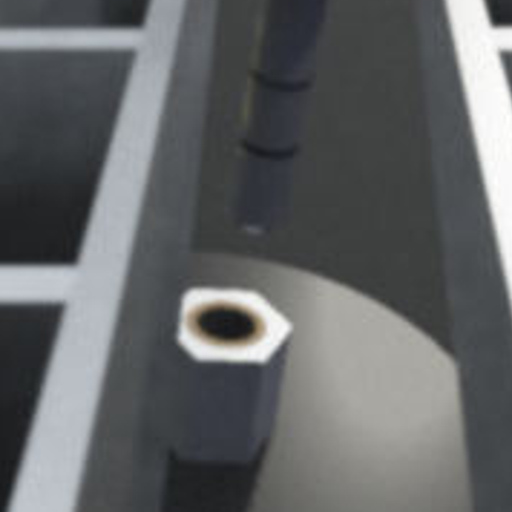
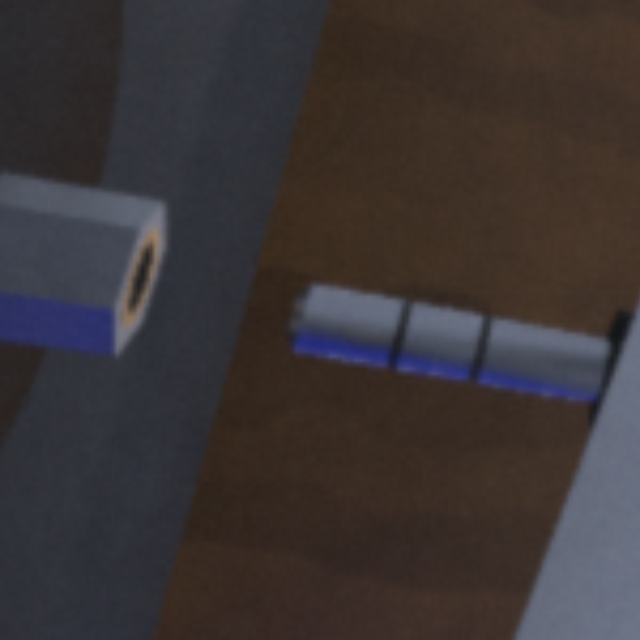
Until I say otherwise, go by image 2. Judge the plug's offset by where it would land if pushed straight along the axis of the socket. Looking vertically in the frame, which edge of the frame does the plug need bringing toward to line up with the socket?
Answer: The top edge

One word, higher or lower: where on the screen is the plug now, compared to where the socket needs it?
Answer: lower

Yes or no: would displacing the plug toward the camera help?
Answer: Yes

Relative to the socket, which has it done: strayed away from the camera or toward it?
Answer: away

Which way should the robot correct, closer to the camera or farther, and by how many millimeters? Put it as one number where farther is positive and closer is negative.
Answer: -0.8 mm
